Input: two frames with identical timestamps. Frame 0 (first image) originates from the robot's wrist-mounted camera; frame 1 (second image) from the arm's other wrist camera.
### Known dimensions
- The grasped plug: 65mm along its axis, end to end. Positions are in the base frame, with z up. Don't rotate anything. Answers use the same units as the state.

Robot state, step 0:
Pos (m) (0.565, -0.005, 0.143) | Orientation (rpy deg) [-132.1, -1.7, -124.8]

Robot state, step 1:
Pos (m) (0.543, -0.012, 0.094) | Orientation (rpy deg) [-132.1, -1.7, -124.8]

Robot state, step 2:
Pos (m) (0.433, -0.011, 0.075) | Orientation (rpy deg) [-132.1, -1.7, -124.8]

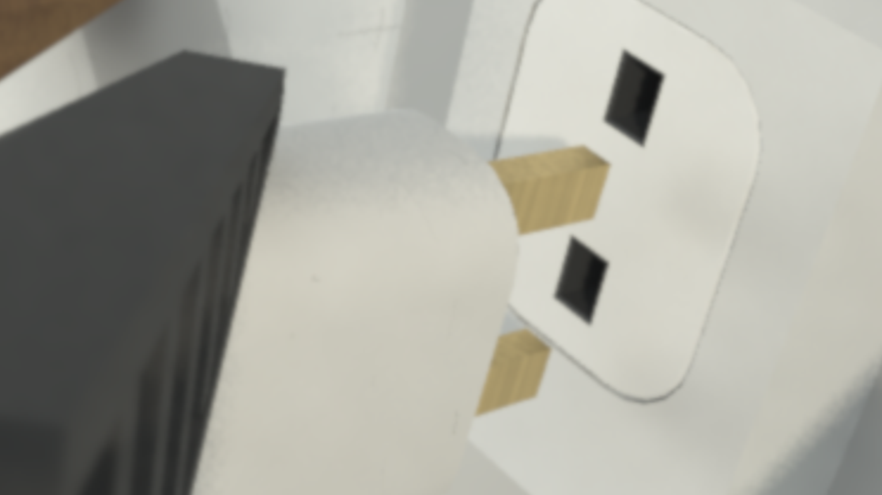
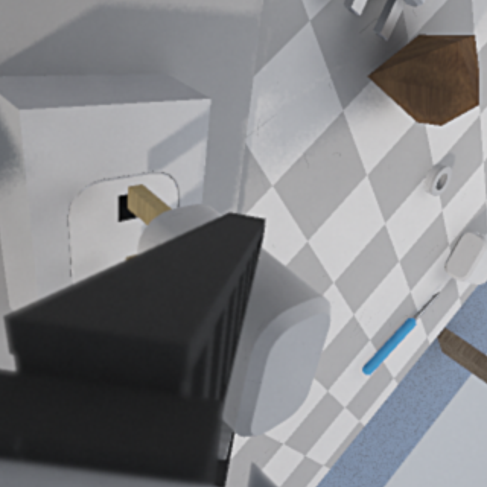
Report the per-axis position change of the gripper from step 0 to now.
(-0.132, -0.006, -0.068)

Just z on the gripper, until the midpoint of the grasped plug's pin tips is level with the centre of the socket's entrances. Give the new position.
(0.433, -0.011, 0.069)
